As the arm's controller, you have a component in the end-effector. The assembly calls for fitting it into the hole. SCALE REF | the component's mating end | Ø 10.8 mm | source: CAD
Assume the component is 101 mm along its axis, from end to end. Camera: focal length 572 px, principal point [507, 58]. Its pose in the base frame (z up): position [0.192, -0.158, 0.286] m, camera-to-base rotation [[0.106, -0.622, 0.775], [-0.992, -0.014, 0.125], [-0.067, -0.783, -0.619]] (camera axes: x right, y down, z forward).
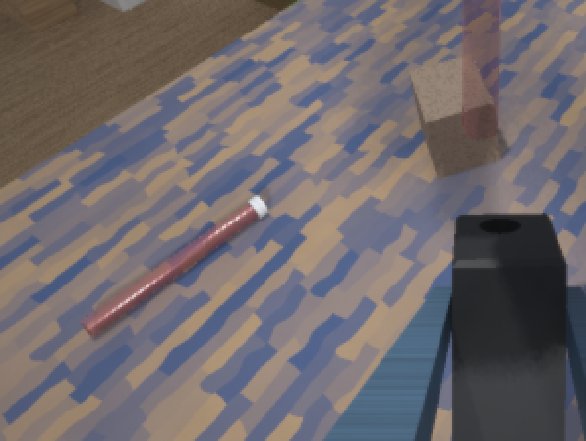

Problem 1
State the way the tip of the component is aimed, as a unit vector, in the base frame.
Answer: [-0.31, 0.06, -0.95]

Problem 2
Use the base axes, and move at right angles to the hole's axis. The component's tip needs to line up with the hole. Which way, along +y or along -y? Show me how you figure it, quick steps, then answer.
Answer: Move right ≈ 6.2 mm, along [0.13, -0.99, -0.09]
Move farther from the camera ≈ 2.0 mm, along [0.82, 0.16, -0.55]
y: 6.2 × -0.99 + 2.0 × 0.16 = -5.8 mm
=> -y

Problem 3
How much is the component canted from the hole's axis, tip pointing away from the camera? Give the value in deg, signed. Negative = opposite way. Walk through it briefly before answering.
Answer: If it were straight, the component would be seen about 78° from end-on
It's seen about 62° from end-on
Its rear end leans 78 - 62 = 16° closer to the camera, so its tip points farther from the camera
=> 16

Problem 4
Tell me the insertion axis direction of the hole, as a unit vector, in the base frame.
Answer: [-0.56, 0.00, -0.83]

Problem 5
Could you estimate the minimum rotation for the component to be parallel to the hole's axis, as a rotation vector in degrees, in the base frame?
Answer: [-3, 16, 2]

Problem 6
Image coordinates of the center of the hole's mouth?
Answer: [500, 225]

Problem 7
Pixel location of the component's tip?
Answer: [480, 131]

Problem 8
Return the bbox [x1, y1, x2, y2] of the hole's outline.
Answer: [479, 218, 521, 233]

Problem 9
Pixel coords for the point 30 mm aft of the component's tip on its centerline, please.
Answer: [481, 38]

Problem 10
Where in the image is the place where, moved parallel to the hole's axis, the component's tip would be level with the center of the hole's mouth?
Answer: [480, 228]
